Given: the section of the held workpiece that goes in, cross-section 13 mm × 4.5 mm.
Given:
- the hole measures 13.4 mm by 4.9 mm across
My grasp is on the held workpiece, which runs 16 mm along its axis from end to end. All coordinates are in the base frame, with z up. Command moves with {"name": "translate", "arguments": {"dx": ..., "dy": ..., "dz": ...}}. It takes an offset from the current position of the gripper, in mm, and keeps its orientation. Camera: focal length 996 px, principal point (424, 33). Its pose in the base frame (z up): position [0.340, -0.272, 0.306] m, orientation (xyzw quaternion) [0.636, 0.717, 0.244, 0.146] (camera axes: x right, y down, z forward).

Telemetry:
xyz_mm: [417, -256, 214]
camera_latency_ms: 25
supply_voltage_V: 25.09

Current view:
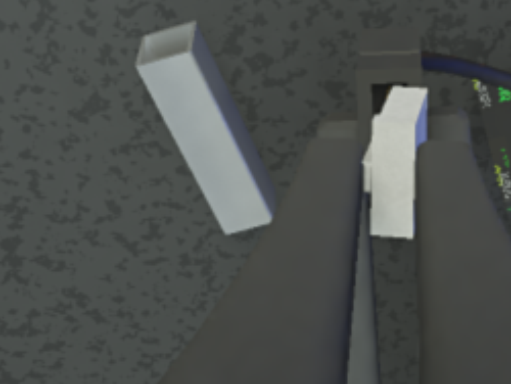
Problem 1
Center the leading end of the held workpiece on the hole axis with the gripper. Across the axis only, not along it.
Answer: {"name": "translate", "arguments": {"dx": 1, "dy": -2, "dz": 0}}
